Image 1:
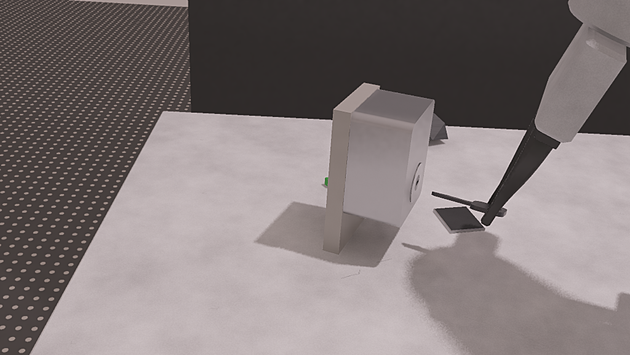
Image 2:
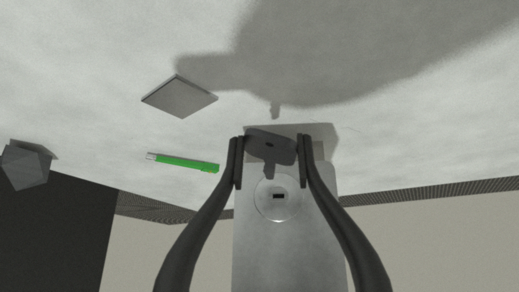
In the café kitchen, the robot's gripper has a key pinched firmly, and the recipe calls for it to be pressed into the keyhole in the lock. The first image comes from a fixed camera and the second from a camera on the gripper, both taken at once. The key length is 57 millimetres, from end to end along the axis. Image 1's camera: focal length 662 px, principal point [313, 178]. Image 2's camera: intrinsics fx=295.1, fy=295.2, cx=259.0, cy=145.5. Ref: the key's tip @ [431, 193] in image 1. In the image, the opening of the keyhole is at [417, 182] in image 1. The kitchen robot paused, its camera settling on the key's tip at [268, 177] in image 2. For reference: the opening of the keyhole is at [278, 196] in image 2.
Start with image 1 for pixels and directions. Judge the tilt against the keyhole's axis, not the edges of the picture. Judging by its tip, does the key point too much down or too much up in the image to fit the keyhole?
up
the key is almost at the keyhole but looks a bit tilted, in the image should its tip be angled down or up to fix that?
its tip should be angled down.
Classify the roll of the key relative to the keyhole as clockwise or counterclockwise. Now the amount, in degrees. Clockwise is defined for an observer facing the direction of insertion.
Clockwise, 18°
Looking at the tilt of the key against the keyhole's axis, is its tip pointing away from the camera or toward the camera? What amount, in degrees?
Away, 4°
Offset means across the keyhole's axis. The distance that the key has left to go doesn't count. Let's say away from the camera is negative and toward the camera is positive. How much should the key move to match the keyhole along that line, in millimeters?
+9.0 mm
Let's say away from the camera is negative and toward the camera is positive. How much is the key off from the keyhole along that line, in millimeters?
-9.0 mm
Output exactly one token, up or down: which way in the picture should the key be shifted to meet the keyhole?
up
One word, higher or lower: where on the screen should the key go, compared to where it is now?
higher
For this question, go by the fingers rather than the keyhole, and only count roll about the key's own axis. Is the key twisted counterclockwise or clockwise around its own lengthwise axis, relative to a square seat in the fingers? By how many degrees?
Clockwise, 18°
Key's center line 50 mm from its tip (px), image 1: [495, 210]
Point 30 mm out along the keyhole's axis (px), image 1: [455, 191]
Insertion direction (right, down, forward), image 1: [-0.92, -0.22, 0.32]
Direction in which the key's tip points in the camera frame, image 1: [-0.89, -0.26, 0.38]
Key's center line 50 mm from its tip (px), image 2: [270, 143]
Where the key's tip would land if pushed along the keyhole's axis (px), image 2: [269, 183]
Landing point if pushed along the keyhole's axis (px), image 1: [417, 189]
